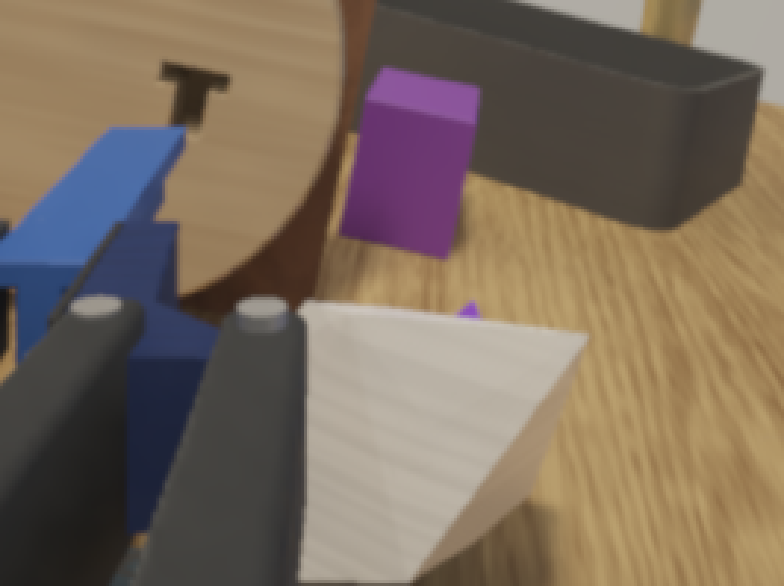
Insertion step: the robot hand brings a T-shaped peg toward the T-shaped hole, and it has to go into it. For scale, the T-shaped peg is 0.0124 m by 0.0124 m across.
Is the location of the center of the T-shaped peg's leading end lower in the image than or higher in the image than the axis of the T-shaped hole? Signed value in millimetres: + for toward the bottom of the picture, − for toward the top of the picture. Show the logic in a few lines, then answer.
Tip at [148, 163], T-shaped hole at [189, 102]
Gap along the axis ≈ 26.5 mm
Pushed straight in, it lands at [174, 126]
Its miss has a component of 23.9 px toward the bottom of the picture
Scale that way ≈ 5.39 px/mm
Offset = 23.9 / 5.39 = 4.4 mm
Answer: 4.4
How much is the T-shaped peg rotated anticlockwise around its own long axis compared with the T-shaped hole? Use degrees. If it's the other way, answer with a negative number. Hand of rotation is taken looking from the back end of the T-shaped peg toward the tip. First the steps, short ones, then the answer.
Across its tip, its midline runs from [113, 163] to [183, 163]
Matched to the T-shaped hole, that would run from [114, 156] to [182, 170]
So it's rolled about 11° anticlockwise
Answer: 11
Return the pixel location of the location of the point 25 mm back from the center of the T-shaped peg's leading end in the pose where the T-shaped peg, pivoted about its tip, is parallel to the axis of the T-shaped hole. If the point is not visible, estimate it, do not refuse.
[117, 208]
